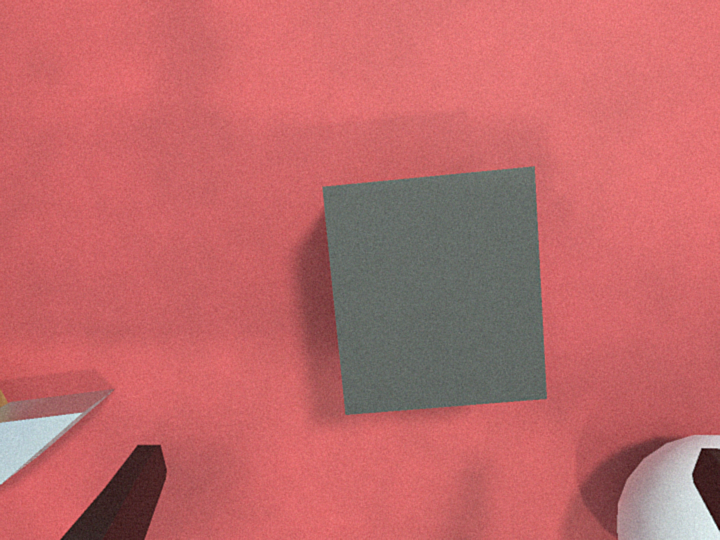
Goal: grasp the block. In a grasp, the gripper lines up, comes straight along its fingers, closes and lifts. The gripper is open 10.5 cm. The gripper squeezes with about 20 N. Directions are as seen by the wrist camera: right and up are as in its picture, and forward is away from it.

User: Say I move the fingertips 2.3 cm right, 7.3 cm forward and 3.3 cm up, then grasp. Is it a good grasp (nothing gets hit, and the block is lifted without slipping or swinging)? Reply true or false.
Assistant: true

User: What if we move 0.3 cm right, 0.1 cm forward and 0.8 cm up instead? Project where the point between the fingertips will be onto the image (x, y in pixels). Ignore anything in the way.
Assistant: [442, 419]
